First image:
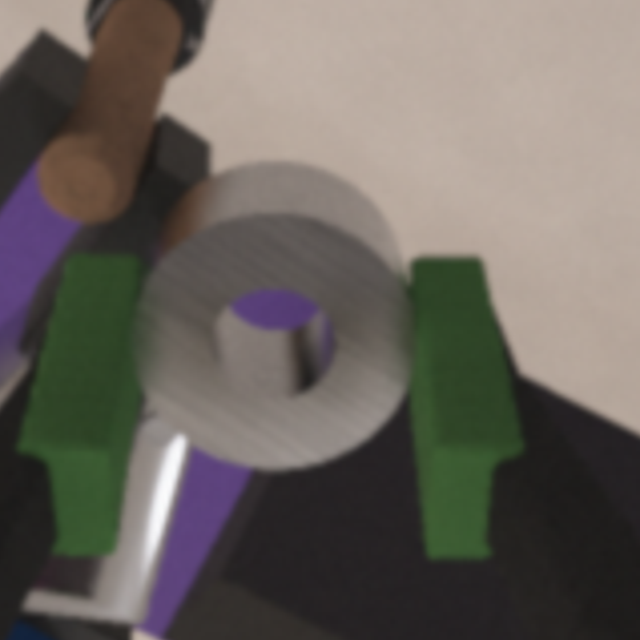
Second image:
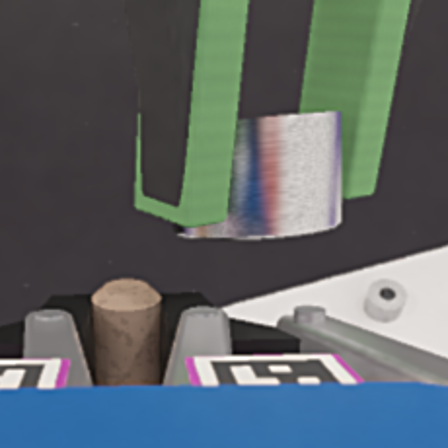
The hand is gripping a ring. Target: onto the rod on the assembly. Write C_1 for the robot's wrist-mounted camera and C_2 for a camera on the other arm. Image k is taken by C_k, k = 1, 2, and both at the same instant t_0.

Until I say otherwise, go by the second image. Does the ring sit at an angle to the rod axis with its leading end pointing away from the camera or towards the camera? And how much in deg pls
Towards, 7.2 deg

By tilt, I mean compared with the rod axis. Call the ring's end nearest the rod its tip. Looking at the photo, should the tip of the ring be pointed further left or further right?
It should be pointed further left.

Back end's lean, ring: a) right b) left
b

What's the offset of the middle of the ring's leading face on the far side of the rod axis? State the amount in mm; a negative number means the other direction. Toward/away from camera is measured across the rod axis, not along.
10

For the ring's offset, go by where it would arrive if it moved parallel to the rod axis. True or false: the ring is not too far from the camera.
False
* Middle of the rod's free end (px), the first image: (82, 186)
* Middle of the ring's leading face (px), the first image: (276, 280)
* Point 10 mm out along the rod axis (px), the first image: (68, 225)
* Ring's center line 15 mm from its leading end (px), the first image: (274, 333)
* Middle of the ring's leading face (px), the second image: (255, 225)
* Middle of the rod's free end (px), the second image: (126, 287)
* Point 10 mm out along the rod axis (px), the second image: (125, 230)
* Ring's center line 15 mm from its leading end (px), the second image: (252, 138)
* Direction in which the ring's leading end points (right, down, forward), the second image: [0.08, 0.96, 0.27]
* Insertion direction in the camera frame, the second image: [0.02, 0.92, 0.40]
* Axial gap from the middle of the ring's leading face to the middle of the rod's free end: 8 mm
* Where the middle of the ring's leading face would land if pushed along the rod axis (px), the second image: (252, 270)
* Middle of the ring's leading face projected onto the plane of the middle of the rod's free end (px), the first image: (279, 246)
